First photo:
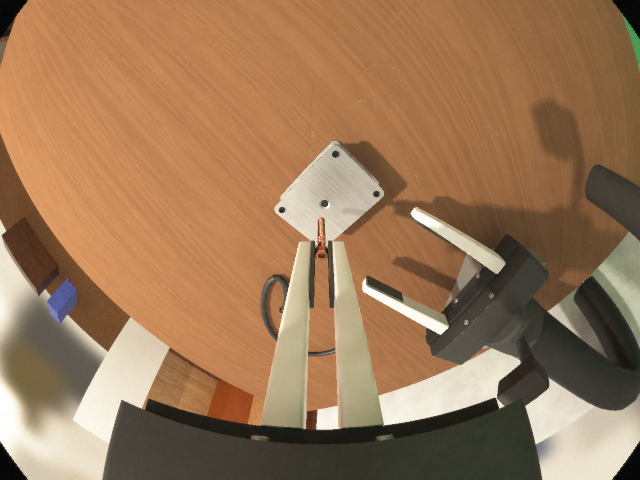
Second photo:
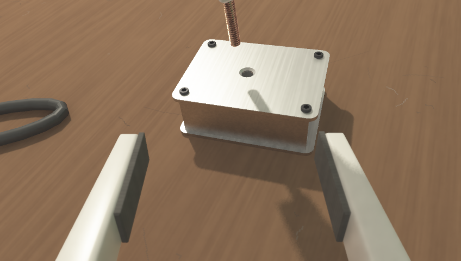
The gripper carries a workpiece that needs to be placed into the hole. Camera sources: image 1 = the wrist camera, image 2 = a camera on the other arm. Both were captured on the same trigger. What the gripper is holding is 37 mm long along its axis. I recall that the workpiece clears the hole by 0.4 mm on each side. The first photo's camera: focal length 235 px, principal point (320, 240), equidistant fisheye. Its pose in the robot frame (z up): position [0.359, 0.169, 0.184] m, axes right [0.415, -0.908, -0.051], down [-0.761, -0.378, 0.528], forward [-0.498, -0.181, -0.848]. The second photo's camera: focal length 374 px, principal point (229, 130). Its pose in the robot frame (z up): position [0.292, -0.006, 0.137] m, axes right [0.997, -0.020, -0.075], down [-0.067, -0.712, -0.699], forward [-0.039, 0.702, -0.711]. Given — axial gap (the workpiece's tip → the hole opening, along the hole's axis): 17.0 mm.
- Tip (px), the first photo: (321, 220)
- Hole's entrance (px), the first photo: (324, 204)
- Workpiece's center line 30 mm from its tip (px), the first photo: (321, 248)
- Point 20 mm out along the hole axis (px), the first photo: (323, 216)
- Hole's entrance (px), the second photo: (247, 72)
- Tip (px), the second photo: (235, 43)
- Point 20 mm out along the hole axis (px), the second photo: (245, 36)
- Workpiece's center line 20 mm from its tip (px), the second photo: (229, 5)
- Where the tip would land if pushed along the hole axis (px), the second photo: (237, 73)
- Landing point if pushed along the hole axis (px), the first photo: (322, 209)
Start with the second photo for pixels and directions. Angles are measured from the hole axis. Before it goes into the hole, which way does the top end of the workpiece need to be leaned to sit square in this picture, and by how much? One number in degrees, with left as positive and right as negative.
-3.9°
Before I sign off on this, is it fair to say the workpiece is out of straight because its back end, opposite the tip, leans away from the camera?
No
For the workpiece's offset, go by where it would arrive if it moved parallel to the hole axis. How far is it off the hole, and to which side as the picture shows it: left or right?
4.8 mm to the left
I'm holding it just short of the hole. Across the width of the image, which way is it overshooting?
To the left.
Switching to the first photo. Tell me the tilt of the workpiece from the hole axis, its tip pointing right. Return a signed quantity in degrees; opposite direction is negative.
-3.2
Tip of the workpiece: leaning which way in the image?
Left
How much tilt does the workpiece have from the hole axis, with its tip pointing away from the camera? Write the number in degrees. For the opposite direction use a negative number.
-5.4
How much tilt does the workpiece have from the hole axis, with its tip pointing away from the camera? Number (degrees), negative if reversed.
-5.4
